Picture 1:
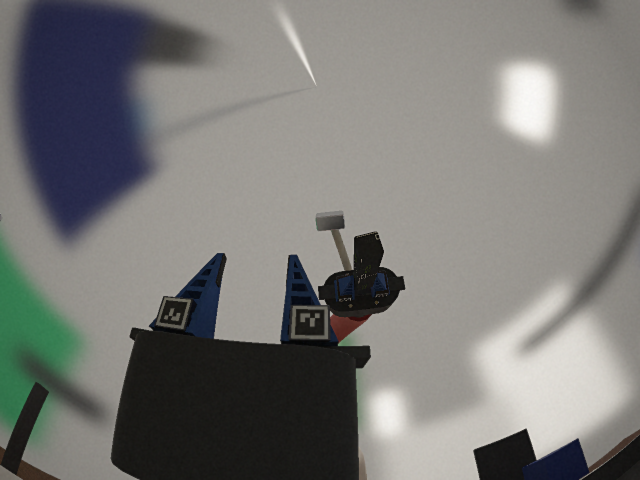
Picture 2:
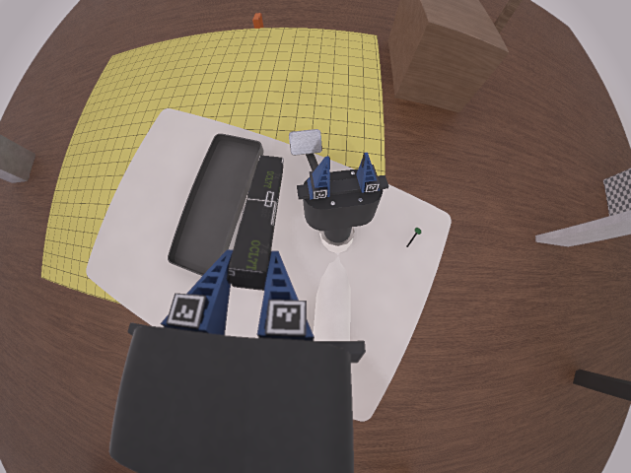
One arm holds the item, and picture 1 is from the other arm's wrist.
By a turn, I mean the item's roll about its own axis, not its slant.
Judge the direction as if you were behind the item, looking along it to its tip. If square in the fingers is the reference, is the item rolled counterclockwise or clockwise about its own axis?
Clockwise

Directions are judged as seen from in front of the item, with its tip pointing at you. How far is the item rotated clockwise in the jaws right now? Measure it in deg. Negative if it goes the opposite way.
-8

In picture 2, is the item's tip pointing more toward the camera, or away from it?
Away
